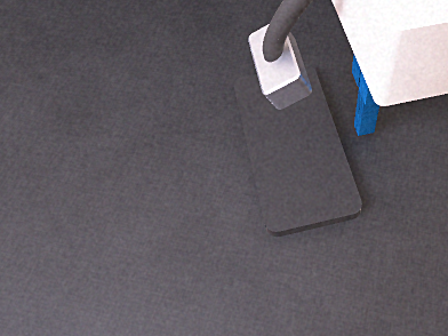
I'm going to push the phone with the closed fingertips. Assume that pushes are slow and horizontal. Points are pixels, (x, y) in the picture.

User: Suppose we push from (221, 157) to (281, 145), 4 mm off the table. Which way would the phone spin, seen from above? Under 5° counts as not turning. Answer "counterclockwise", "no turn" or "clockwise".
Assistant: no turn
